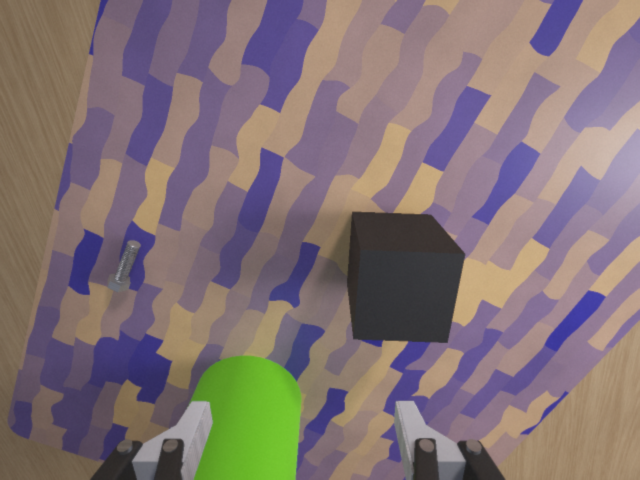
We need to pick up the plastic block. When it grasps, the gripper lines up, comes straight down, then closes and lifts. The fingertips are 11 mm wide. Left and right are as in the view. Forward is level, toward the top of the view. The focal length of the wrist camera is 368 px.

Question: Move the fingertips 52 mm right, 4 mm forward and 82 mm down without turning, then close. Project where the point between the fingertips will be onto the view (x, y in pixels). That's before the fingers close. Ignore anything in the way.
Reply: (398, 294)

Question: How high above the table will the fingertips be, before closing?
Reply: 36 mm

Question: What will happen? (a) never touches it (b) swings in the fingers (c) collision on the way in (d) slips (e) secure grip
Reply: e

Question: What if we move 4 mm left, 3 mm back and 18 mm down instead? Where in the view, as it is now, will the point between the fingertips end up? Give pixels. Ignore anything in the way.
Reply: (296, 384)

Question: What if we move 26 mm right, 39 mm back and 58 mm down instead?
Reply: (355, 383)
